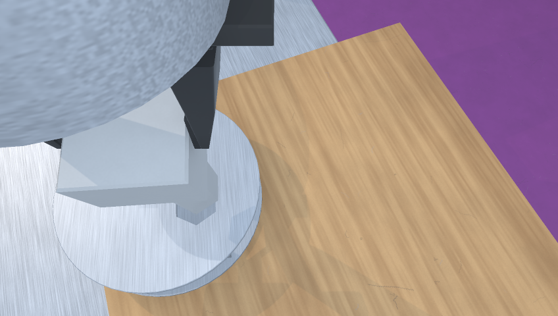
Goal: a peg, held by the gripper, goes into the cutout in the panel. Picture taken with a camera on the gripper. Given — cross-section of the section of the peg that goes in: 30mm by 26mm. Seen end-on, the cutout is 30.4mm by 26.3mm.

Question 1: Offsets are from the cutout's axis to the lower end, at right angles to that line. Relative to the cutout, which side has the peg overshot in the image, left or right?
Right
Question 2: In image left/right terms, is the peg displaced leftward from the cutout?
No
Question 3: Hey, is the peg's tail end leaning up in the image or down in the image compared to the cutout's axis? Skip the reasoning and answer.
Down
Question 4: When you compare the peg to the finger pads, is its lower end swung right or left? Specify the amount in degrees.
Right, 1°
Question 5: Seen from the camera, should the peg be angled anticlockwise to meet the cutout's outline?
Yes
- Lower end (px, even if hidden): (196, 189)
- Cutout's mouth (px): (195, 203)
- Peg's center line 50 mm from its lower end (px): (171, 167)
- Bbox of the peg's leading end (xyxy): [176, 168, 217, 211]
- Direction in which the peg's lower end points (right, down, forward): [0.02, 0.30, 0.95]
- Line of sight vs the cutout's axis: 22°
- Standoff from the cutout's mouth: 27.6 mm
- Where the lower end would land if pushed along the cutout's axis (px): (205, 203)
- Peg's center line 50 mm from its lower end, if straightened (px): (174, 154)
